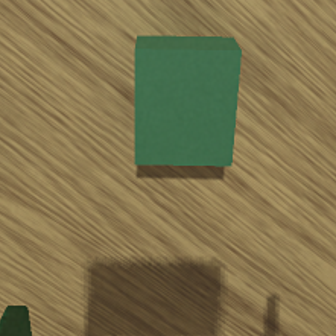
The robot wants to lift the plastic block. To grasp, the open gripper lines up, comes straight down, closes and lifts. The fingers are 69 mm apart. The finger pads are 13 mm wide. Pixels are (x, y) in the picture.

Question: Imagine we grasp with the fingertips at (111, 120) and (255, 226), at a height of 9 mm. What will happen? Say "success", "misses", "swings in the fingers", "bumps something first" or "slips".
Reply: slips
